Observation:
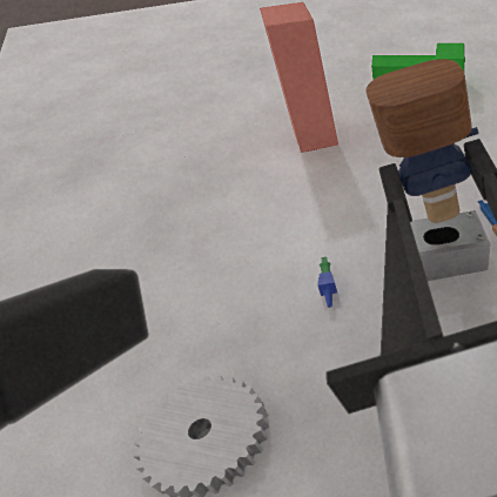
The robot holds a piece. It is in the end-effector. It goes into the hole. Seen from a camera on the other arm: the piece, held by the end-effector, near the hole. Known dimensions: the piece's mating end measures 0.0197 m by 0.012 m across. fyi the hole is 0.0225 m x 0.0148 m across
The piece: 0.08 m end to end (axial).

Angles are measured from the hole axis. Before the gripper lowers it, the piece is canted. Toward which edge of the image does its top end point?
Left
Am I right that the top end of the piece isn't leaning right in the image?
Yes
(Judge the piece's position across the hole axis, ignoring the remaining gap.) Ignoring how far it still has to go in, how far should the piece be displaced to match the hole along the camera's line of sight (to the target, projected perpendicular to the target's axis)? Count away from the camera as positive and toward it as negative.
-2.3 mm
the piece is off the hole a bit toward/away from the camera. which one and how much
away, 2.3 mm
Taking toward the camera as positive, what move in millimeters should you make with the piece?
2.3 mm
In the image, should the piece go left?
Yes
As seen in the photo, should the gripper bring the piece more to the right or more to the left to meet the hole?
It should bring it more to the left.
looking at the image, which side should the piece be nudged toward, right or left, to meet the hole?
left
